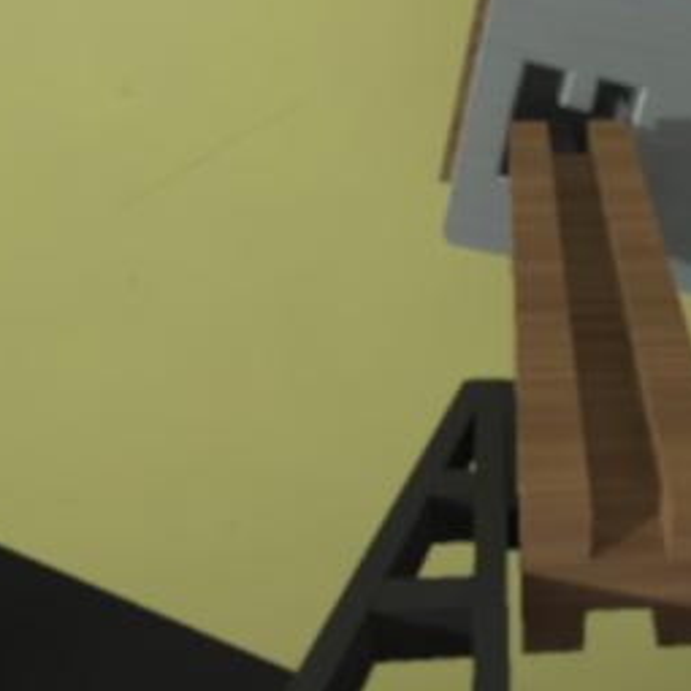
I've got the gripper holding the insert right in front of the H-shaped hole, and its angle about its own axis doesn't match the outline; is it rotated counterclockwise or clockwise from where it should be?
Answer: It's rotated 13° counterclockwise from where it should be.
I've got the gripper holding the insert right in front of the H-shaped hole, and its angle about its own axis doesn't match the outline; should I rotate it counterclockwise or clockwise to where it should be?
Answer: Rotate it 13° clockwise.
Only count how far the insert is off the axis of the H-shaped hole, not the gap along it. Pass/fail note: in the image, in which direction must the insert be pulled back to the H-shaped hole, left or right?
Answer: Right
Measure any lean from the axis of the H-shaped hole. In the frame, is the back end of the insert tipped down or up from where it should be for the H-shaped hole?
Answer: down
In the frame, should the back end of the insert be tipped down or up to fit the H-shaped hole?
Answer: up
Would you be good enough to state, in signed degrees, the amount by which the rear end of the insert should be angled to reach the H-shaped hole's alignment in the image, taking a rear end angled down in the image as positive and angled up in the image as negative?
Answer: -12°
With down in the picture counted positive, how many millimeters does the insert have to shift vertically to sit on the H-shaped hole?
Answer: -4.9 mm
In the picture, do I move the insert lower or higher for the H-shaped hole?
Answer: Move it higher in the picture.
